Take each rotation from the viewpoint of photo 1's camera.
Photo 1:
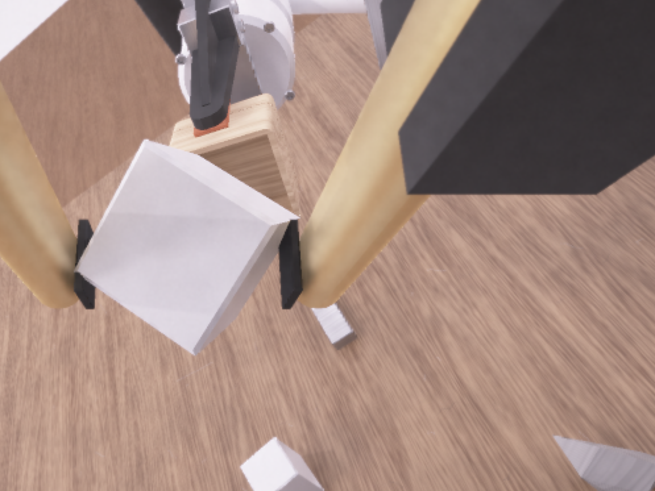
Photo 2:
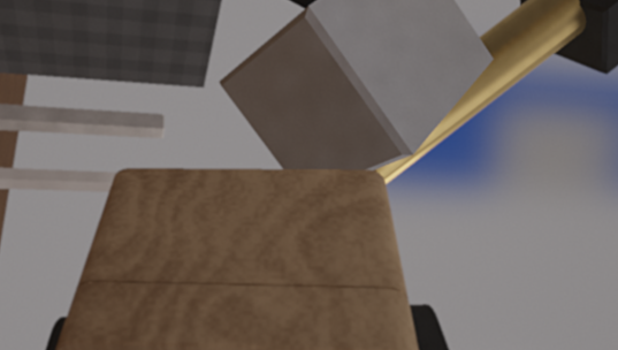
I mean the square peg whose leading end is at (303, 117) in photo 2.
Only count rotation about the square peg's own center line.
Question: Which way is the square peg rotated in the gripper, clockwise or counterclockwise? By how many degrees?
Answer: Clockwise, 31 deg
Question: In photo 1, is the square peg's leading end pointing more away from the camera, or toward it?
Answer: Away
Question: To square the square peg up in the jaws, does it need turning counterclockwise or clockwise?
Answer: Counterclockwise
